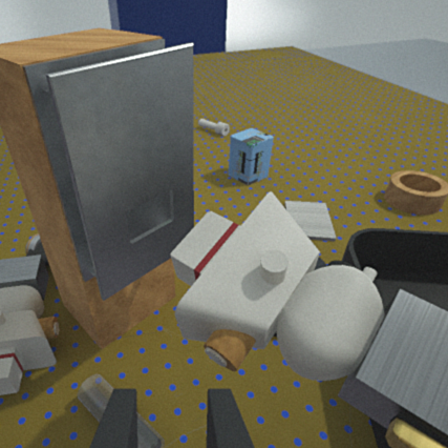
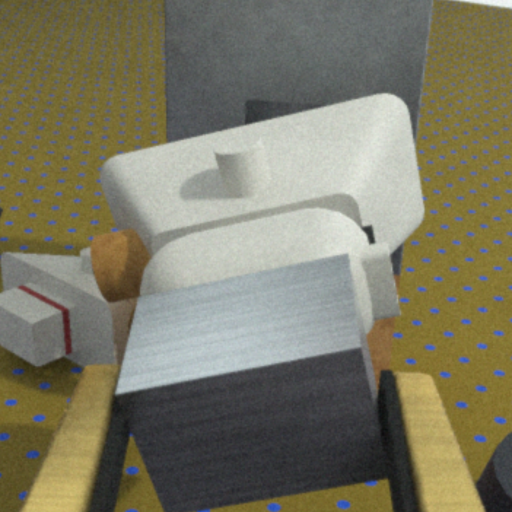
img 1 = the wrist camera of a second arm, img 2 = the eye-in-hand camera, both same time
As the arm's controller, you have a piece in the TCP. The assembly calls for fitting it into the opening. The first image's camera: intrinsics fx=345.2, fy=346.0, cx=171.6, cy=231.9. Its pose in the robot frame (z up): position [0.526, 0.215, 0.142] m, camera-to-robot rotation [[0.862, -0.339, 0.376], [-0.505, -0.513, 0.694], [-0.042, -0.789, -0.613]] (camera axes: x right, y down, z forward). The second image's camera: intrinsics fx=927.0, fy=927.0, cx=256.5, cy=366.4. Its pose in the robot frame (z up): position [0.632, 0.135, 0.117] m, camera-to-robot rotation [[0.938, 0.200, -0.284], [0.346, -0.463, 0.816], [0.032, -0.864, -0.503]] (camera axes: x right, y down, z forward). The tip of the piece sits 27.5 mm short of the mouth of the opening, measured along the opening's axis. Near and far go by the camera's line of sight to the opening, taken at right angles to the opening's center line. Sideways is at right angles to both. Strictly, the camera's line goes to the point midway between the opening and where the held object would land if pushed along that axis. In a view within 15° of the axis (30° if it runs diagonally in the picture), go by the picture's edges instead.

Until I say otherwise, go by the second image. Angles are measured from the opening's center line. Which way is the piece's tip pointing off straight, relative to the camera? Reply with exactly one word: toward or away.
toward
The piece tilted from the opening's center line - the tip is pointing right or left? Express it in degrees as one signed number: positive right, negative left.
-9
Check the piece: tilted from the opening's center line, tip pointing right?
No
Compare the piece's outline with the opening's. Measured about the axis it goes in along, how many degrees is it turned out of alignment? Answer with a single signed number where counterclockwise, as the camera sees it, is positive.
+15 degrees
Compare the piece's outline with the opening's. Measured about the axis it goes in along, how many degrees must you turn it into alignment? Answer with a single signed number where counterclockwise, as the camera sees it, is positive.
-15 degrees
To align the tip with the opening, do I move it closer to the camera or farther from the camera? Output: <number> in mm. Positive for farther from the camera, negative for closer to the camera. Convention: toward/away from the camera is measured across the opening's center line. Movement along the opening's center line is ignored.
+2
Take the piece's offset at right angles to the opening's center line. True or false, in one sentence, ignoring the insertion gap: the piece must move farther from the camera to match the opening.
True, it must move farther from the camera.
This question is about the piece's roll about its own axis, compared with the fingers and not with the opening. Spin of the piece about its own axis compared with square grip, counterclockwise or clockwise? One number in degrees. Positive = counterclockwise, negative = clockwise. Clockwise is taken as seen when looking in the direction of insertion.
+15
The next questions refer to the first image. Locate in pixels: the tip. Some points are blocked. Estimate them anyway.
(192, 243)
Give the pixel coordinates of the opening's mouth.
(151, 216)
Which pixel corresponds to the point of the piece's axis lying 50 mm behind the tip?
(330, 322)
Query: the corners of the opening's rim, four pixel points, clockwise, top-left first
(125, 212), (172, 188), (174, 220), (130, 244)
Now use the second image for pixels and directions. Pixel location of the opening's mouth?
(298, 140)
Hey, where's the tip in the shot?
(264, 161)
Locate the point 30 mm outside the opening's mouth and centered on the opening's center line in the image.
(280, 186)
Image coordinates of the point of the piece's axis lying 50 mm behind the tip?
(260, 297)
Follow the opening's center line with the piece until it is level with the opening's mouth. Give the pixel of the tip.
(282, 122)
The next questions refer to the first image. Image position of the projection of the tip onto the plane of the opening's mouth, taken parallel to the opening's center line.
(144, 212)
